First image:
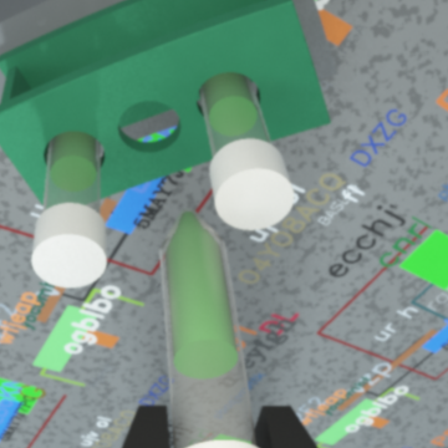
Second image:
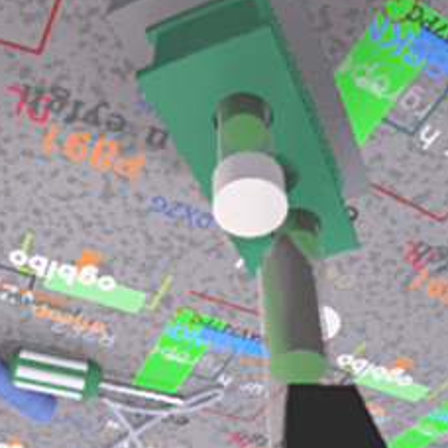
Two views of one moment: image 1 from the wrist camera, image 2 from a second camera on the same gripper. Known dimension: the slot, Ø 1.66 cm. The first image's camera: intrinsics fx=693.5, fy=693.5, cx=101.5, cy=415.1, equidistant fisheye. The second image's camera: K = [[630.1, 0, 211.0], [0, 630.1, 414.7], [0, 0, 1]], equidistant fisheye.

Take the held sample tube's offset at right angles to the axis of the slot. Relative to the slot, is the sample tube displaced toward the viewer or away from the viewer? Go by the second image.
Toward the viewer
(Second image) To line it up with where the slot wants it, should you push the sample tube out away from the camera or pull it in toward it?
Push out
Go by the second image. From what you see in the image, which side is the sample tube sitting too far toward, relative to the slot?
The right
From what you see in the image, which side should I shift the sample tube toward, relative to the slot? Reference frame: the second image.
The left
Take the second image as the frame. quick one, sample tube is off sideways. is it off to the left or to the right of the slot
to the right
